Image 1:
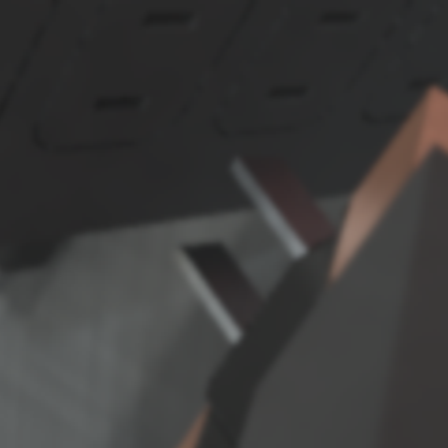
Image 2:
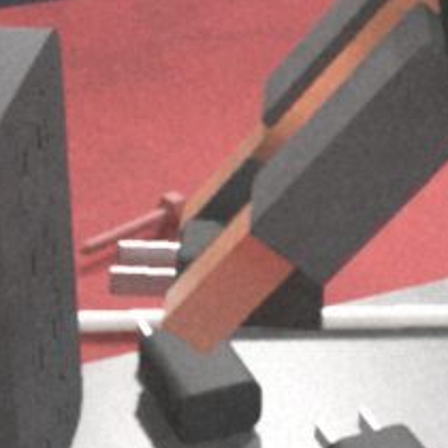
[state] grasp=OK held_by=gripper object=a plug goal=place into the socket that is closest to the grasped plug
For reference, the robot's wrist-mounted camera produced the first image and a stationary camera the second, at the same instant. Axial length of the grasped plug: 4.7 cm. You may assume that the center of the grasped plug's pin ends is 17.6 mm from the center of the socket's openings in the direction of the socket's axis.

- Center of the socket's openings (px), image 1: (144, 65)
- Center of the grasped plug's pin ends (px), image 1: (223, 203)
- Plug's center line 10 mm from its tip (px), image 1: (276, 275)
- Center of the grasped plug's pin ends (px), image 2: (114, 268)
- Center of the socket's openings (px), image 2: (40, 252)
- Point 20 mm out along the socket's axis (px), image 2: (126, 258)
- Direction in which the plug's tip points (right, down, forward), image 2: [-0.98, -0.04, 0.17]
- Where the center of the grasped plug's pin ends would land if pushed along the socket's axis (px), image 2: (38, 262)
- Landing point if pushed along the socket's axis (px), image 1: (144, 79)
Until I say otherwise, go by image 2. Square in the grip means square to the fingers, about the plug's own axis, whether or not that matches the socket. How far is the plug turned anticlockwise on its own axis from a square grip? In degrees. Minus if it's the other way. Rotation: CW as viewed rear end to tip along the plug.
0
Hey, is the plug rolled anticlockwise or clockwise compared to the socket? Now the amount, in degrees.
4° clockwise
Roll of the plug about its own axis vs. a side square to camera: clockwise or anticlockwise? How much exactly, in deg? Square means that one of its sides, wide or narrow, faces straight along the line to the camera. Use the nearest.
28° anticlockwise
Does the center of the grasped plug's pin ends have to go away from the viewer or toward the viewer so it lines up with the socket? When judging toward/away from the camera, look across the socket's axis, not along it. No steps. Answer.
Away
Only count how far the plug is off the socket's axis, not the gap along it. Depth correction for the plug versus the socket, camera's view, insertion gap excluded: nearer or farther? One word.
farther
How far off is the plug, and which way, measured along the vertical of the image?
2.3 mm toward the bottom
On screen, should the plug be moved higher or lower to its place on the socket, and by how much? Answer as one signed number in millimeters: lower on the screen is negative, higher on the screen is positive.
+2.3 mm
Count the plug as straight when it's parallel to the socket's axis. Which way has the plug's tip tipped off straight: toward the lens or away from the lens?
Toward the lens, by 3°.
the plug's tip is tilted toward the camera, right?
yes
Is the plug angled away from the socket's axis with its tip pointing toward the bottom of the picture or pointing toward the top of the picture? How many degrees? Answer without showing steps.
2° down
